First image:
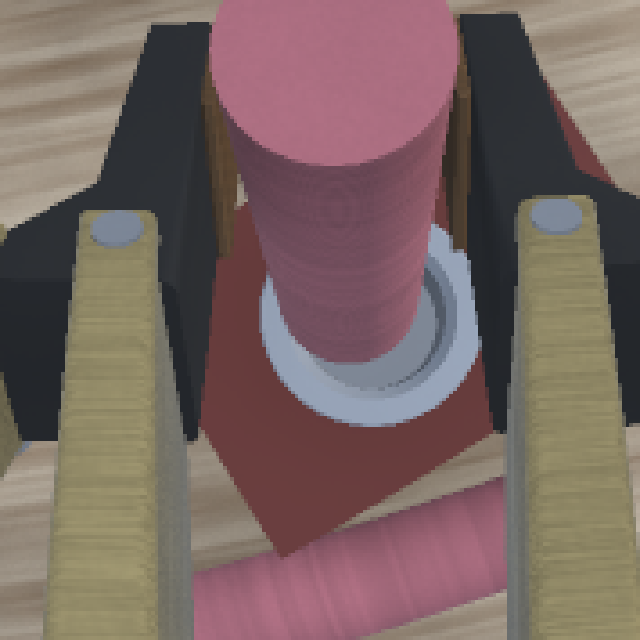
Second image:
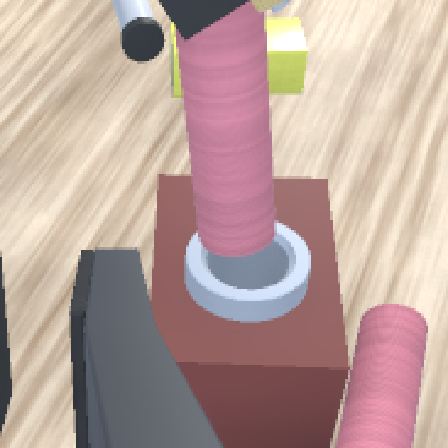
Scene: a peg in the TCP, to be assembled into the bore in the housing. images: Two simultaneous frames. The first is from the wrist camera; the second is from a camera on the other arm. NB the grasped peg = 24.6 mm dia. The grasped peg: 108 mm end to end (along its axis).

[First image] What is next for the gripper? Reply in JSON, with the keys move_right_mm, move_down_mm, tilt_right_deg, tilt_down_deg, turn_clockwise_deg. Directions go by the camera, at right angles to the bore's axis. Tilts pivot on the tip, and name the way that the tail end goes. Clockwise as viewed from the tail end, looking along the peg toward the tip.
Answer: {"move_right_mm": 4.2, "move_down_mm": 2.8, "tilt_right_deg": 0, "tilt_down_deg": 9, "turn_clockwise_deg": 0}

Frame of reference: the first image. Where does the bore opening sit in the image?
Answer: (372, 315)

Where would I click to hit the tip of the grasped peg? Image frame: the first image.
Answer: (348, 295)

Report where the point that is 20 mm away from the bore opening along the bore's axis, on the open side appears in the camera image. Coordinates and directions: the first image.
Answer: (372, 309)

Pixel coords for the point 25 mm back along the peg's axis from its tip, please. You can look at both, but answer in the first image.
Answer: (346, 260)

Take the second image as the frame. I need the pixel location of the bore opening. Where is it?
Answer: (248, 256)

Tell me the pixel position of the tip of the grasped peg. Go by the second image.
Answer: (237, 232)

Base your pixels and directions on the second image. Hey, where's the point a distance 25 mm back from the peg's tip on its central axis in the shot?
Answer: (231, 166)

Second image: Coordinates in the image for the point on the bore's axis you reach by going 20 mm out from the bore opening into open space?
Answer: (253, 209)

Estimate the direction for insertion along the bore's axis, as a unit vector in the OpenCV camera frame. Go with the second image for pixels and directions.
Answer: [0.02, 0.65, 0.76]

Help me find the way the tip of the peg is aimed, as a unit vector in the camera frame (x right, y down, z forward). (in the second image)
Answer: [0.15, 0.71, 0.69]

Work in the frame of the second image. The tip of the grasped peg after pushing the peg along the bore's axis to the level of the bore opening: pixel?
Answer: (234, 260)

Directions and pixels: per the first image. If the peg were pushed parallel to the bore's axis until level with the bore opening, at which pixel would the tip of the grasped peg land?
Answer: (349, 300)
